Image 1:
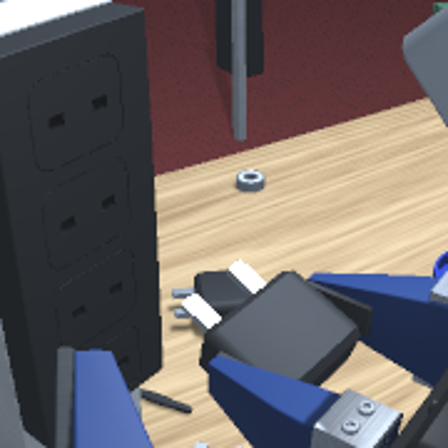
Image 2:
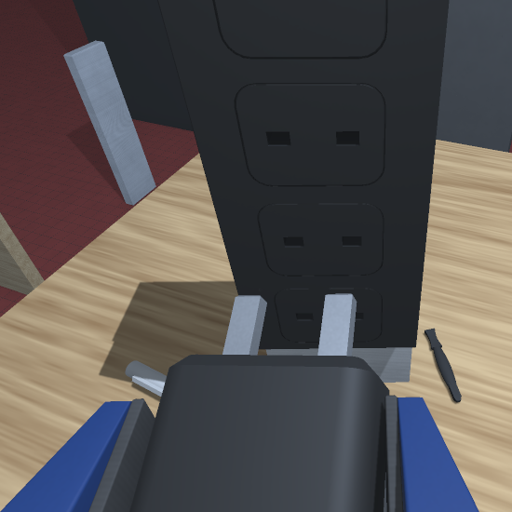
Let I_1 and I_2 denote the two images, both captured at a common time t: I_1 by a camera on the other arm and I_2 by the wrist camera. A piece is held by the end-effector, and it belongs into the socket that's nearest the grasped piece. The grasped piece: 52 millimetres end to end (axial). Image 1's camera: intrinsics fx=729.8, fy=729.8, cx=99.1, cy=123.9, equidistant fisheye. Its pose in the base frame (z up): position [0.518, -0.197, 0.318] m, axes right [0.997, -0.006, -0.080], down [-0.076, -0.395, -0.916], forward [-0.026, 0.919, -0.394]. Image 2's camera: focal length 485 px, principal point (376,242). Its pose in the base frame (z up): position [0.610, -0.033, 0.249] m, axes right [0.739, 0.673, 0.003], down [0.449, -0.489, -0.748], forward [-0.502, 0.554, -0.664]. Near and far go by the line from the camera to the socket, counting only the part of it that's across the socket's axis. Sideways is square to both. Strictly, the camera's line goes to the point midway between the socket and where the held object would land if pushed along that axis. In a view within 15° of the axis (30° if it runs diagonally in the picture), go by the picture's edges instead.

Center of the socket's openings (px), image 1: (88,213)
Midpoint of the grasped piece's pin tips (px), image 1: (210,282)
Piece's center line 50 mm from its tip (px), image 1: (312,378)
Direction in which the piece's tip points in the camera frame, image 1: [-0.61, -0.55, 0.57]
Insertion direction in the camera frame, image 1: [-0.69, -0.23, 0.69]
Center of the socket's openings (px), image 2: (313,138)
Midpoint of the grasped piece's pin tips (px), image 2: (295,297)
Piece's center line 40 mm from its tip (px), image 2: (264,490)
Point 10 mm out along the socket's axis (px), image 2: (310,155)
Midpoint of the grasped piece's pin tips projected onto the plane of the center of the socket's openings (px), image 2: (315,155)
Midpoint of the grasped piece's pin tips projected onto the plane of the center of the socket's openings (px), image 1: (90,226)

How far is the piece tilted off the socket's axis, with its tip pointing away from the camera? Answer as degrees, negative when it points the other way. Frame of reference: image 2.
-20

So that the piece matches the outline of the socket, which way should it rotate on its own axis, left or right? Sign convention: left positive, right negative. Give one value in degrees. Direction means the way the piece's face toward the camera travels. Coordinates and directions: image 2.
-11

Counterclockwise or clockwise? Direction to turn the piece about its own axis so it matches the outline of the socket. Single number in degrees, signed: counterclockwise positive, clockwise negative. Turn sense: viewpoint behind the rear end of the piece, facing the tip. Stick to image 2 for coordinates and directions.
-11

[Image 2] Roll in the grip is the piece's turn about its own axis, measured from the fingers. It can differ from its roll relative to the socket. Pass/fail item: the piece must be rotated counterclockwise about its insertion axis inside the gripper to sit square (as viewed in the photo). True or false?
False

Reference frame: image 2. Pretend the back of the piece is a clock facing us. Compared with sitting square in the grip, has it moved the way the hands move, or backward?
It has moved backward, 12°.

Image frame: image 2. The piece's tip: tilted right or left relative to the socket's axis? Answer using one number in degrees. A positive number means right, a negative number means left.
1

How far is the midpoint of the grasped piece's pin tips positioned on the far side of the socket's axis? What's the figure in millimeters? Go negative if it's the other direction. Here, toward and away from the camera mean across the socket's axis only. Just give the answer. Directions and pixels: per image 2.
6
